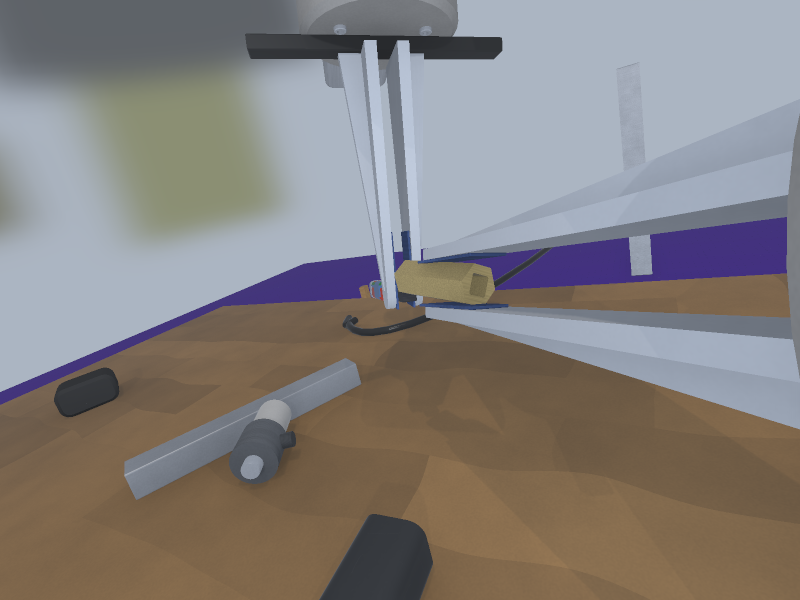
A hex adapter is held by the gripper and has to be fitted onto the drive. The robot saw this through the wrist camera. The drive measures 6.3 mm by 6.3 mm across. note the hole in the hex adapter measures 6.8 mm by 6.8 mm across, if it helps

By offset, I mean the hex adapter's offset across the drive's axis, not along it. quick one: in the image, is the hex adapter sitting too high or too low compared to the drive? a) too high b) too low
a

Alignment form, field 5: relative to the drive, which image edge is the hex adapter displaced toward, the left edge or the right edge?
Left edge

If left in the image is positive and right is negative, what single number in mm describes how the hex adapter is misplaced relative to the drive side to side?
+1.6 mm

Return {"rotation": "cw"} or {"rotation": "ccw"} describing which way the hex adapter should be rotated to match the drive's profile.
{"rotation": "ccw"}

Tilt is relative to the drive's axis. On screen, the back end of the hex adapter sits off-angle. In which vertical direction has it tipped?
Down

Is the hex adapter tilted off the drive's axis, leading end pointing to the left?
yes

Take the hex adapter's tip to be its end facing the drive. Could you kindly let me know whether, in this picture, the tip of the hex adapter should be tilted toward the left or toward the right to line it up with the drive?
The tip should be tilted toward the right.
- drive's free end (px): [409, 294]
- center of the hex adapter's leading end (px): [408, 277]
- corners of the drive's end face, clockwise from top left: [402, 288], [414, 287], [416, 299], [403, 301]
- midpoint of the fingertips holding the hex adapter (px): [434, 283]
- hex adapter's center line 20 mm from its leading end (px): [440, 281]
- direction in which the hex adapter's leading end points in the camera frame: [-0.53, -0.09, 0.84]

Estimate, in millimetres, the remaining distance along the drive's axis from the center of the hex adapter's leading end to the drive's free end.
Hard to tell from nearly end-on: about 0 to 11 mm. A look from the side would help.
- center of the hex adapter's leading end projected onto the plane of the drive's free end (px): [405, 277]
